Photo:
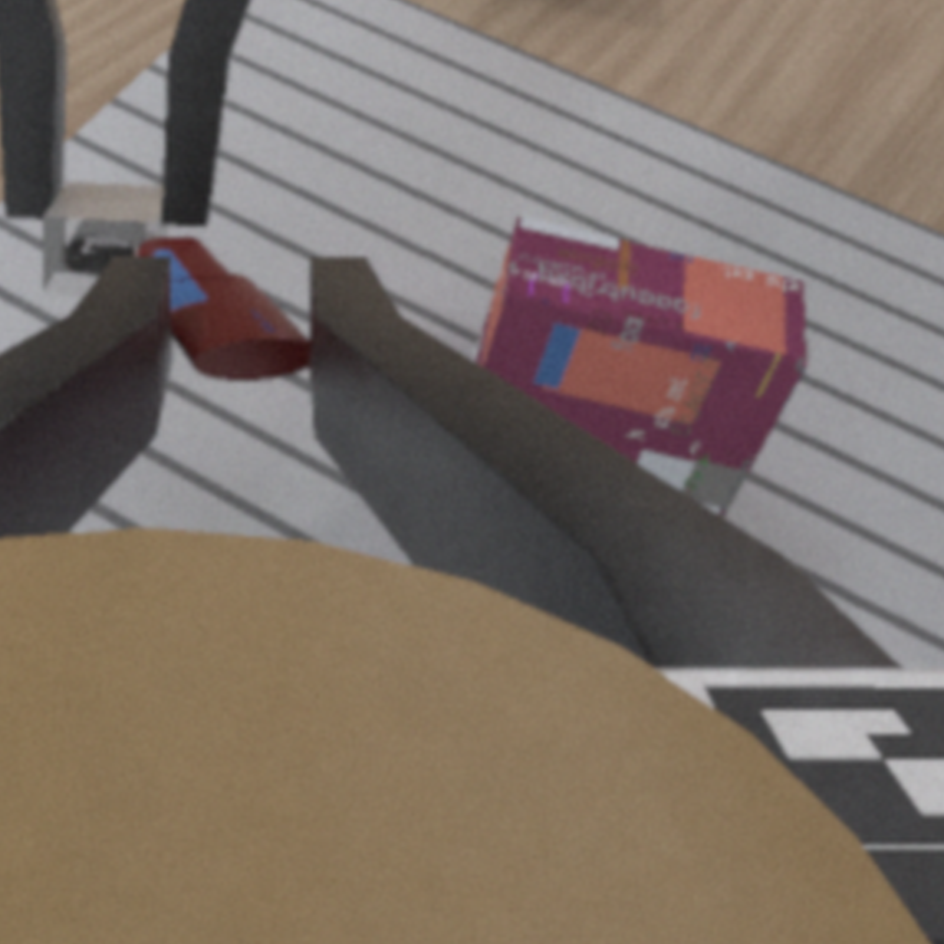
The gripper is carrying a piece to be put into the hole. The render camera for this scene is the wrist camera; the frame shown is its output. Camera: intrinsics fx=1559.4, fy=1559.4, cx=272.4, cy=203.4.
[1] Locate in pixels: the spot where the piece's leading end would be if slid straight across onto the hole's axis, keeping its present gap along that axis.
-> (97, 262)
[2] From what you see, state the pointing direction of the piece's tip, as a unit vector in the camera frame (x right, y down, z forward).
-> [-0.25, -0.20, 0.95]
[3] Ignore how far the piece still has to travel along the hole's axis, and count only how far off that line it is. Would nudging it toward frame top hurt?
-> Yes
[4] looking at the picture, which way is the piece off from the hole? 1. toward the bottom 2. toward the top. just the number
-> 2
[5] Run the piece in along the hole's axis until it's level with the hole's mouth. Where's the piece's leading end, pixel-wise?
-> (171, 250)
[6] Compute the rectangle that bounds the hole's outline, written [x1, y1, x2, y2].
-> [63, 238, 135, 278]
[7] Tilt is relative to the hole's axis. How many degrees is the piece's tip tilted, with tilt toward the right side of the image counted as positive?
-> -15°
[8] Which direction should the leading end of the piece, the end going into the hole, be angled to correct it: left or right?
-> right
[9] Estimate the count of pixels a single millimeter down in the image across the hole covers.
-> 7.4
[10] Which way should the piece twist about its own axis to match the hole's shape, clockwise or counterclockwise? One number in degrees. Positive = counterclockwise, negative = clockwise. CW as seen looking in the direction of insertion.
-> -3
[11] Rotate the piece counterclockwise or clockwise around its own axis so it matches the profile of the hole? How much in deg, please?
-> clockwise, 3°
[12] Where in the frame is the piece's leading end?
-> (170, 253)
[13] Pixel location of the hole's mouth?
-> (99, 258)
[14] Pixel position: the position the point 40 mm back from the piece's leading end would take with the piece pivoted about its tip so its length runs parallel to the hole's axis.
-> (145, 343)
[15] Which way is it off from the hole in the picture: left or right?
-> Right
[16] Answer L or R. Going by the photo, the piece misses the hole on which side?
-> R
